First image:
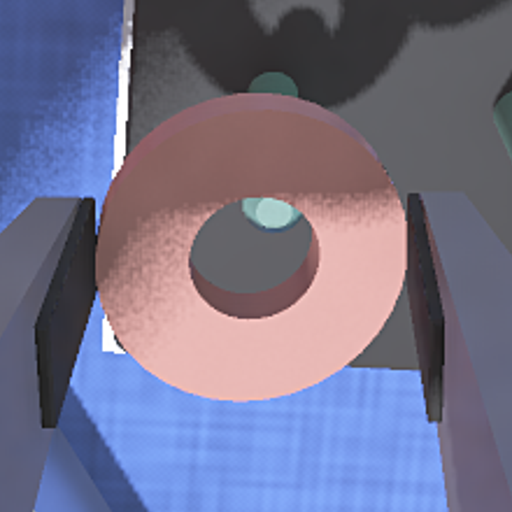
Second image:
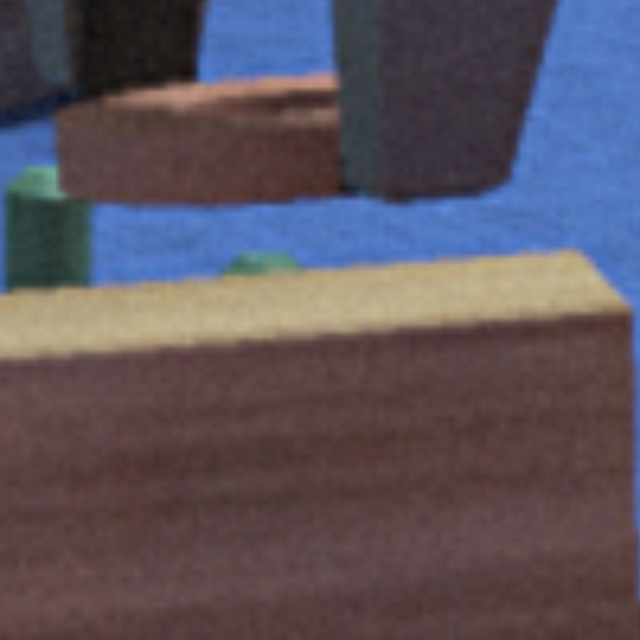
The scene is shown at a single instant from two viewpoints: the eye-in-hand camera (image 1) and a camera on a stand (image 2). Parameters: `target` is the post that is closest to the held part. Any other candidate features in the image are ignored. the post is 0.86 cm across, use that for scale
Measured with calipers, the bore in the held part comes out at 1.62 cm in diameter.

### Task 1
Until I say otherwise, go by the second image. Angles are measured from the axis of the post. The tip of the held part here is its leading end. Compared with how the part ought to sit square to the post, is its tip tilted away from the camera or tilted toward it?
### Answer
Toward it
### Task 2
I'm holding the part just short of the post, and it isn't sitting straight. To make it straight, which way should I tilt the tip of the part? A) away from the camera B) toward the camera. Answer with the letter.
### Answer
A
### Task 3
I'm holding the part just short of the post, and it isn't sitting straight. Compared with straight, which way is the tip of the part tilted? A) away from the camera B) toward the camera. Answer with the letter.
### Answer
B
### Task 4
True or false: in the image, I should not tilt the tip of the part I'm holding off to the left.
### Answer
False
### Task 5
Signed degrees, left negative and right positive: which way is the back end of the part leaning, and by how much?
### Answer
-6.4°
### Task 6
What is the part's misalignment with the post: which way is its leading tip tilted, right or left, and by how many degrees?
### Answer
Right, 6.4 degrees
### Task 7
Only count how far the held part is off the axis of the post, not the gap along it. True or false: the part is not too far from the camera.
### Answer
True
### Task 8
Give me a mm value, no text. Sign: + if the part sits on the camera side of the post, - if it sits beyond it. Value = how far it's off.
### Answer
3.3
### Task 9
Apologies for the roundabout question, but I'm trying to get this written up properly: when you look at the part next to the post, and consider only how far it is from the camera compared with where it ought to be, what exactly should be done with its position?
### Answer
Move it farther from the camera
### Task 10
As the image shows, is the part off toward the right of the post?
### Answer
Yes
